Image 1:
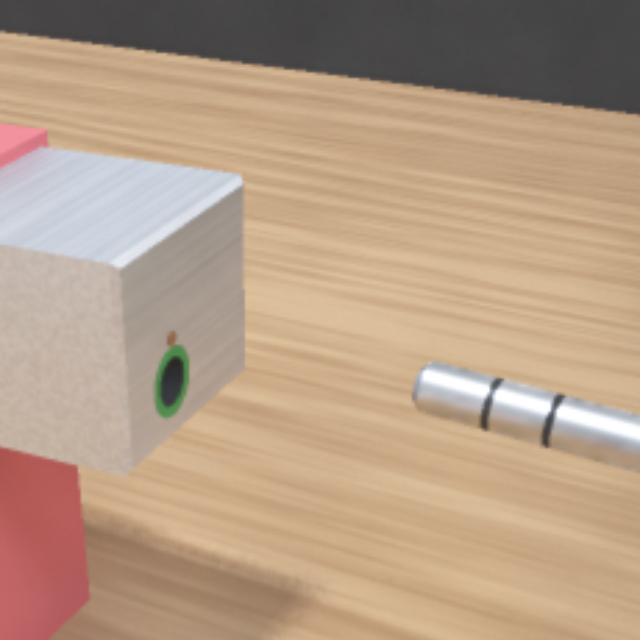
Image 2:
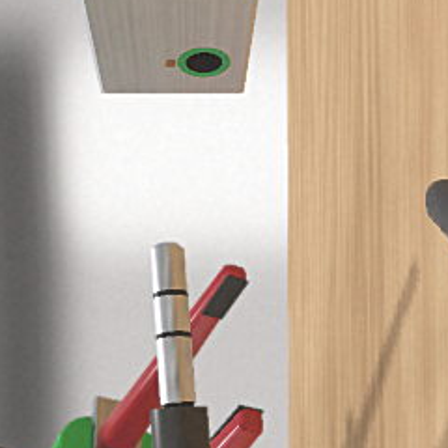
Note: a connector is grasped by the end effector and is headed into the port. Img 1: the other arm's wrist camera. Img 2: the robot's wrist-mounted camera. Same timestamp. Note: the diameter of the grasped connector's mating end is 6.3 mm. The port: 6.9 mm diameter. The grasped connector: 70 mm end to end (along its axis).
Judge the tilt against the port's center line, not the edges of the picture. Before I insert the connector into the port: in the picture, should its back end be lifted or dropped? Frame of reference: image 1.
Lifted
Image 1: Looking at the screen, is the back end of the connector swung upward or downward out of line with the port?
downward
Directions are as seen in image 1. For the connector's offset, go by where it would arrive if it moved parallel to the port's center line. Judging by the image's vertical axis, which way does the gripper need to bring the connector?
Down
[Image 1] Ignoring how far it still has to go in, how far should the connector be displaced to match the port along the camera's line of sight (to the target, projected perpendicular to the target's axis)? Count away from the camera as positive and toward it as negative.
+3.7 mm
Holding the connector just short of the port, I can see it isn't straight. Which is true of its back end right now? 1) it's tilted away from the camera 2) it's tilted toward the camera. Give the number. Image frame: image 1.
1
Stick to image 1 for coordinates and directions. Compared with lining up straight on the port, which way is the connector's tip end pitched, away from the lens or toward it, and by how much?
Toward the lens, 2.0°
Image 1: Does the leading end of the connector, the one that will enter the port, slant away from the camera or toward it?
toward
